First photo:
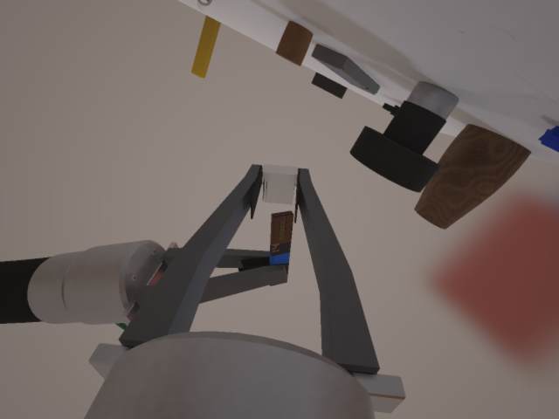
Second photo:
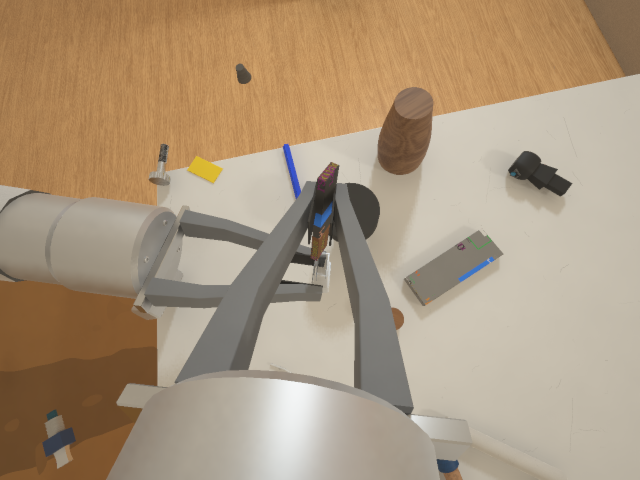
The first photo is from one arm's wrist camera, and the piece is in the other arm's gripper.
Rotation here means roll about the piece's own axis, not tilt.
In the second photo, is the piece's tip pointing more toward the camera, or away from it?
away
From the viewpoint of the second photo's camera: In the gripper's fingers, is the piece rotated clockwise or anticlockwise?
clockwise
